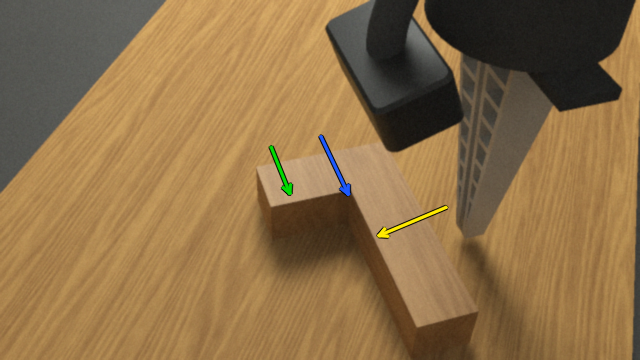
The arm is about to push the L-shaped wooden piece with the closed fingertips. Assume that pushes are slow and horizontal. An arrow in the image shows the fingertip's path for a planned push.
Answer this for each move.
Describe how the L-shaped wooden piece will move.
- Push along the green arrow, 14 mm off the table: It slides, and turns counterclockwise by about 10° (seen from above).
